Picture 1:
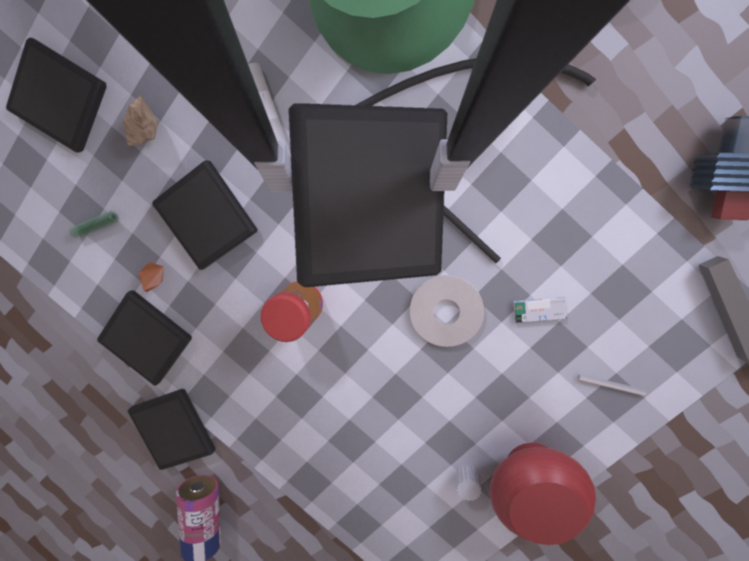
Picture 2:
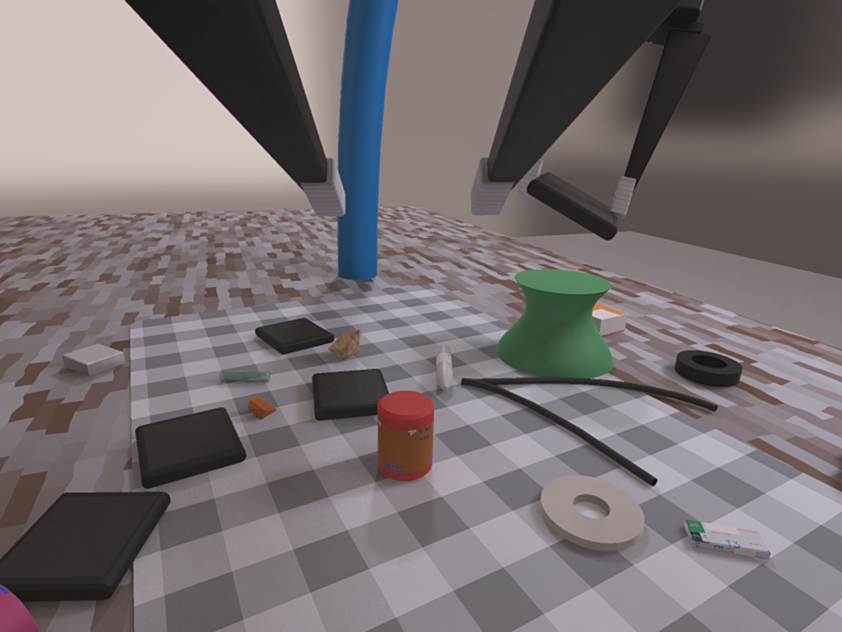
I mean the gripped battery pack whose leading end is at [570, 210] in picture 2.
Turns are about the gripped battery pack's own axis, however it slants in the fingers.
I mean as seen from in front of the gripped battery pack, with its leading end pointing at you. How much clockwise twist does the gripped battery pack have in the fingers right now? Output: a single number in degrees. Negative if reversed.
+18

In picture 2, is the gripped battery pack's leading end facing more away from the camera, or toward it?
toward

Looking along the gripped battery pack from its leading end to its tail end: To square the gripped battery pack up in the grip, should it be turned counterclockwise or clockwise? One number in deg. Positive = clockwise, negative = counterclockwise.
-18
